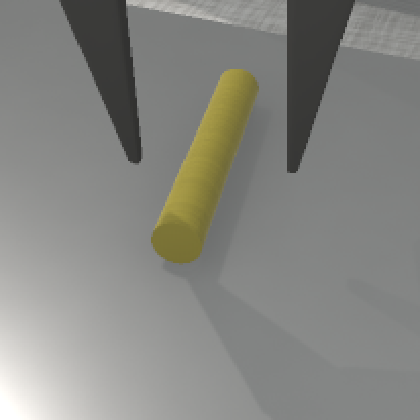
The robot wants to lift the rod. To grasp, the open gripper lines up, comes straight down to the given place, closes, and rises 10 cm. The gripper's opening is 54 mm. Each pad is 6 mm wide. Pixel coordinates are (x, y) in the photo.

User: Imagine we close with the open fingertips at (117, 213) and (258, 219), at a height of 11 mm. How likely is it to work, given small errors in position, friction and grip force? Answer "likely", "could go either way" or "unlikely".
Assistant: could go either way
